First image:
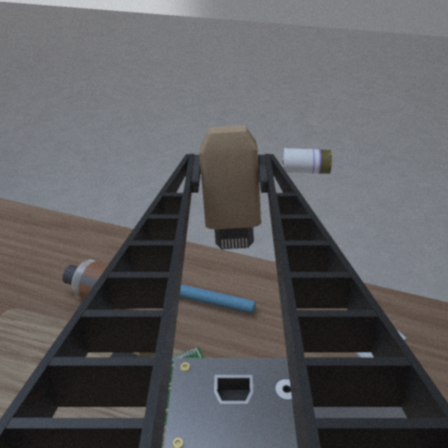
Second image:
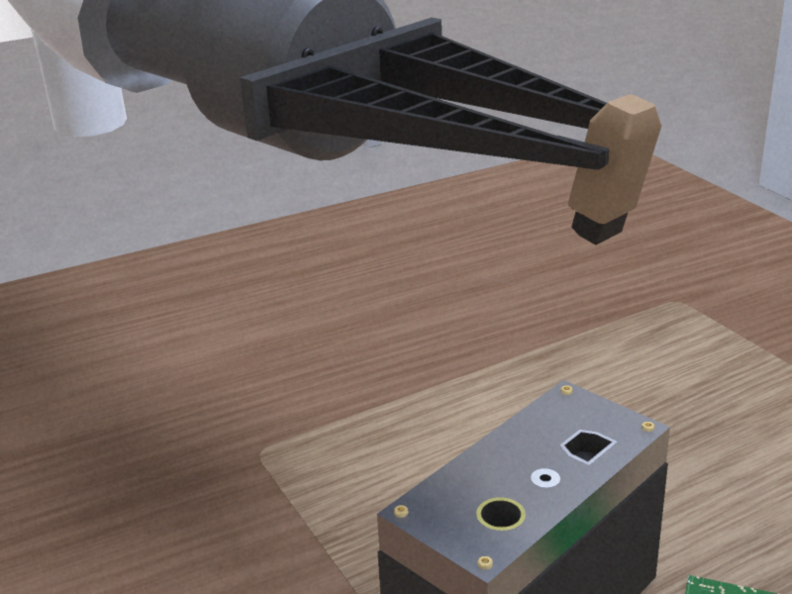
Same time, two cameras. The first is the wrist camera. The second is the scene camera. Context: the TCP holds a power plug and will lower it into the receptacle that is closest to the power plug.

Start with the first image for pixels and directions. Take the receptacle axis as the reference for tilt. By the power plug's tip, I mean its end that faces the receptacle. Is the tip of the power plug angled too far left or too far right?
Too far right

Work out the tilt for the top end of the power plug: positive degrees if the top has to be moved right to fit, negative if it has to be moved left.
+4°

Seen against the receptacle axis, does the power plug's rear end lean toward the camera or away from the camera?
Away

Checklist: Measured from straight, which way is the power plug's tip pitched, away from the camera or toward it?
The tip is pitched 11° toward the camera.

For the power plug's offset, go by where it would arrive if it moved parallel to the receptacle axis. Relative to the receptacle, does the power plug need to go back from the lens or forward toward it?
Back from the lens, 1.4 mm.

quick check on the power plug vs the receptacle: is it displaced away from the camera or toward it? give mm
toward the camera, 1.4 mm
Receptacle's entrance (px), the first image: [233, 389]
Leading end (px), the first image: [234, 242]
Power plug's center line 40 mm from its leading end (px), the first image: [227, 135]
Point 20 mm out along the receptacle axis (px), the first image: [233, 357]
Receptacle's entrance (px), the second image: [586, 445]
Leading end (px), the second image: [594, 231]
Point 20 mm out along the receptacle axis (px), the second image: [589, 397]
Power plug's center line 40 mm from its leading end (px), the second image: [629, 111]
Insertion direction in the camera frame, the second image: [0.05, 0.87, 0.49]
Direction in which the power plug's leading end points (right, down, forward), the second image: [-0.14, 0.81, 0.56]
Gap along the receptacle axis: 81.3 mm
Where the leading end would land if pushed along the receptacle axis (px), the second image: [582, 443]
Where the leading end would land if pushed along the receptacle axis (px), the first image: [233, 392]
